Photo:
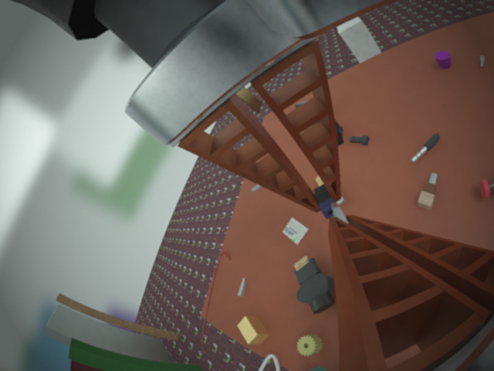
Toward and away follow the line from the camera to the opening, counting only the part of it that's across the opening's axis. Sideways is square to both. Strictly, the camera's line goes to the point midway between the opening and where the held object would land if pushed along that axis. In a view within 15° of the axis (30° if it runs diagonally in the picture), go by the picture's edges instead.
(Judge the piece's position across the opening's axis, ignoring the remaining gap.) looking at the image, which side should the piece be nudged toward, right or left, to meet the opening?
left
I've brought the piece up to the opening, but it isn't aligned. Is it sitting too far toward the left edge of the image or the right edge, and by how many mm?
The right edge, 3.8 mm
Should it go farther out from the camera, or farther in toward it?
Farther out from the camera, 7.0 mm.
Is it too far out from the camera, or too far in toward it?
Too far in toward the camera, 7.0 mm.
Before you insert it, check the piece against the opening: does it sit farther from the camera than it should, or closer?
Closer
